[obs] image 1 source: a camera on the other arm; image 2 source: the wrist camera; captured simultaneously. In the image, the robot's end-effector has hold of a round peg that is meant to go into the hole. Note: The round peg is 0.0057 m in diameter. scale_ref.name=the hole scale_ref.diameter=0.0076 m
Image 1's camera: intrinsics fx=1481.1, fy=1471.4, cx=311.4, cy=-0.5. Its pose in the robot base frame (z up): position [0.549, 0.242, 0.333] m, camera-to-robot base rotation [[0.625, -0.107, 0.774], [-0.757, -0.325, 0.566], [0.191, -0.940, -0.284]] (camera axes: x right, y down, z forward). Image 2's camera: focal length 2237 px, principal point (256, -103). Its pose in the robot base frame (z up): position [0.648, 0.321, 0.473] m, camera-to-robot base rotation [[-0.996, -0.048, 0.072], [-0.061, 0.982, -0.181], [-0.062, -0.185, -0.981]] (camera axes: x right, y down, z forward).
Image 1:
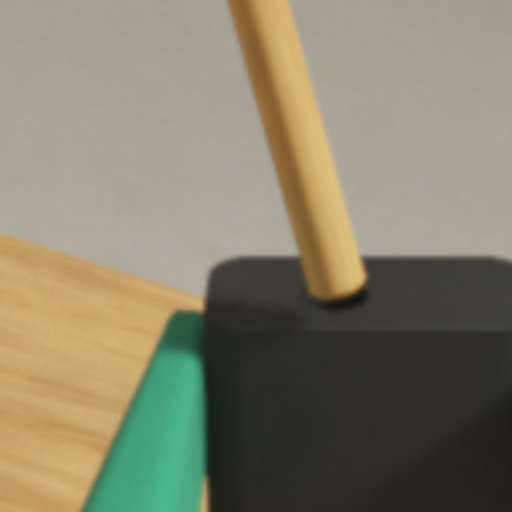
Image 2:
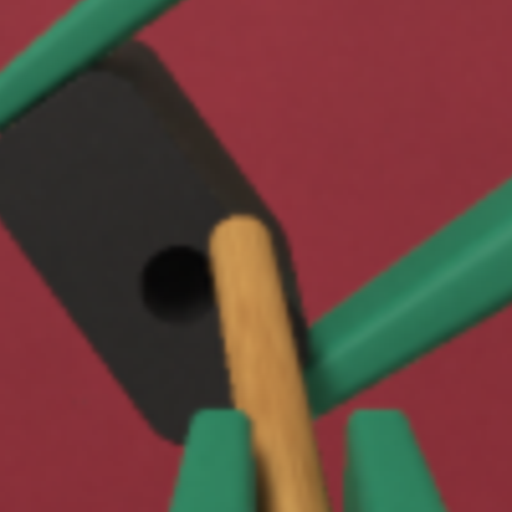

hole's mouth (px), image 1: (333, 294)
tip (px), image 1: (338, 289)
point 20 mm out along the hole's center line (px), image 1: (334, 117)
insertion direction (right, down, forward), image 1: [0.00, 0.97, 0.25]
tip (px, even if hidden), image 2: (240, 242)
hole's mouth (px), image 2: (179, 285)
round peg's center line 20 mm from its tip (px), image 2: (259, 341)
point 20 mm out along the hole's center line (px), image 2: (176, 324)
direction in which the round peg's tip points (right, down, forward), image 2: [-0.09, -0.27, 0.96]
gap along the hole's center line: 4 mm
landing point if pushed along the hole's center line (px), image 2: (239, 236)
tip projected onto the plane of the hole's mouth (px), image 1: (338, 326)
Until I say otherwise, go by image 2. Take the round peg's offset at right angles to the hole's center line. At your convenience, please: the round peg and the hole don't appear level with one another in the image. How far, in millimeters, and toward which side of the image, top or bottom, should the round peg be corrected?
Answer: Toward the bottom, 5 mm
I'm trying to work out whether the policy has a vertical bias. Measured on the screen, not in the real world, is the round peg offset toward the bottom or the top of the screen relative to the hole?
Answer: Top
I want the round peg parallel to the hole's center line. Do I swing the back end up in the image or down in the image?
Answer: up
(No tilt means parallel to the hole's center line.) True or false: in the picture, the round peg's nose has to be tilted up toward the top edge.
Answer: False
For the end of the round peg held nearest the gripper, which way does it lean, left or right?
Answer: right
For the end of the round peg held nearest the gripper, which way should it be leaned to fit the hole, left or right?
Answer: left
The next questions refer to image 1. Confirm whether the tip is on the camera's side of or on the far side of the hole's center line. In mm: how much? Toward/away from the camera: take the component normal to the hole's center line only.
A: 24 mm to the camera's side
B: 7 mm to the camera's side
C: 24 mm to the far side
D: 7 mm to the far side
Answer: B
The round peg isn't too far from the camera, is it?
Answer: No, it isn't.
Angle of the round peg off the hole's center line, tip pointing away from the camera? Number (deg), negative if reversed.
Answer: -6.0
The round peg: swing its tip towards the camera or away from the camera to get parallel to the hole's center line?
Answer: away
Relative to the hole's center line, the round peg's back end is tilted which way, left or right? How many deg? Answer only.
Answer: 15.3° left
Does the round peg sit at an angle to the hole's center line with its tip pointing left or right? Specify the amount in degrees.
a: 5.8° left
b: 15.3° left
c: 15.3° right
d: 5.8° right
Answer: c
